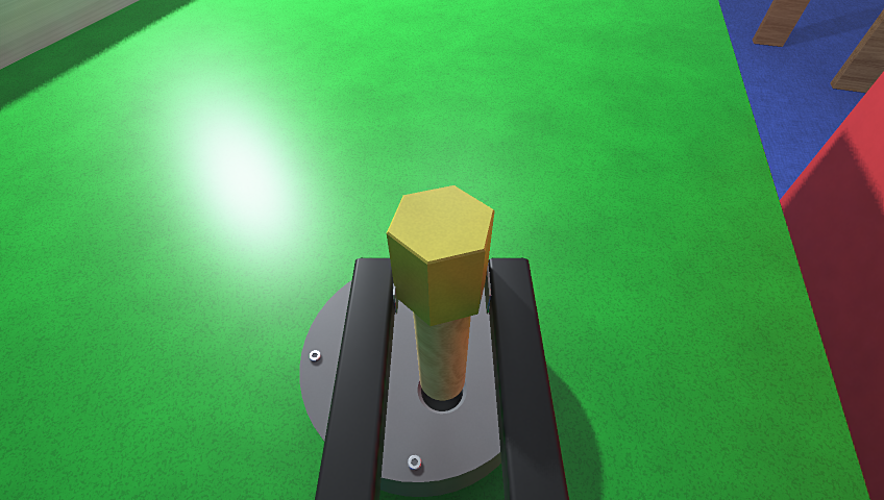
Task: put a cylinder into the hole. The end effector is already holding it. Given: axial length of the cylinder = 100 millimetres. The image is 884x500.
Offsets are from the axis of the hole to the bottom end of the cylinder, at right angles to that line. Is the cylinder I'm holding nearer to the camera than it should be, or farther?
It's nearer than it should be.
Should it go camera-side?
No.
